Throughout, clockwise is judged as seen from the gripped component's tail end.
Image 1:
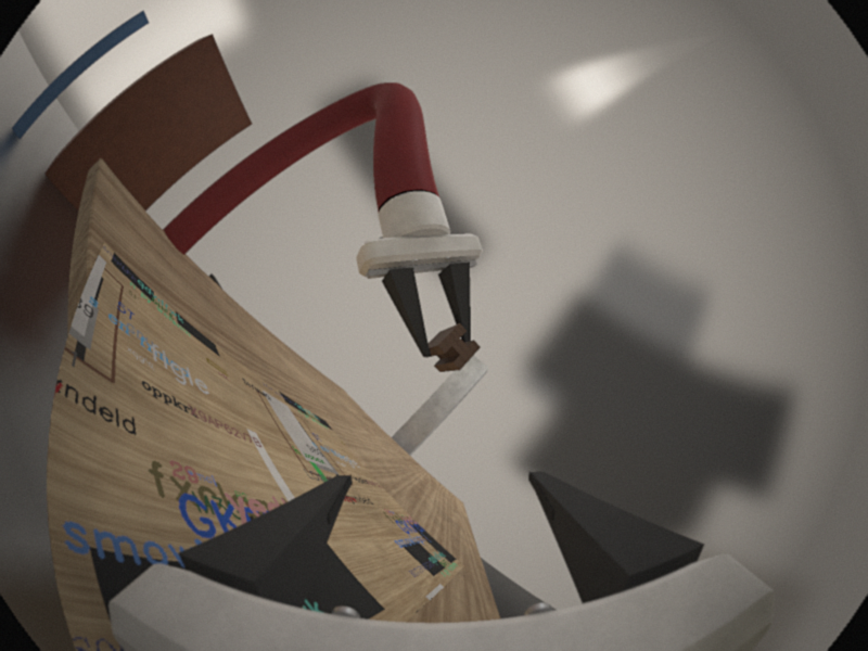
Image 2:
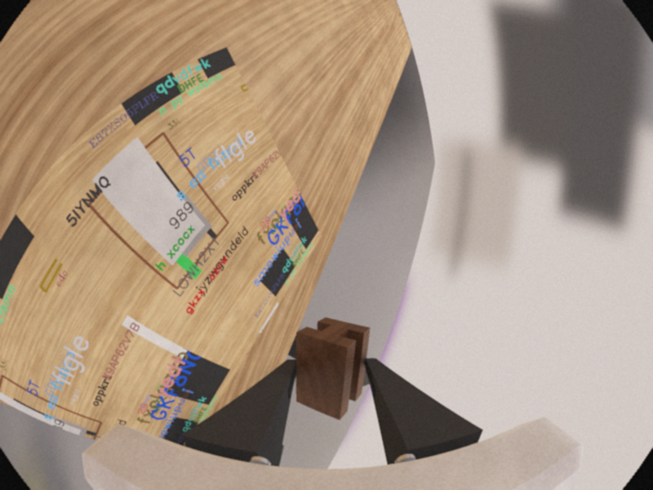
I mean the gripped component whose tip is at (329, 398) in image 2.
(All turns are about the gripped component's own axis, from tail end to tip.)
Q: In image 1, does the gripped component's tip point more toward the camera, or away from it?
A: toward

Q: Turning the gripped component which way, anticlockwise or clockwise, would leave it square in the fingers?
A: anticlockwise

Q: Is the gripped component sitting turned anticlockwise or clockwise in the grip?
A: clockwise
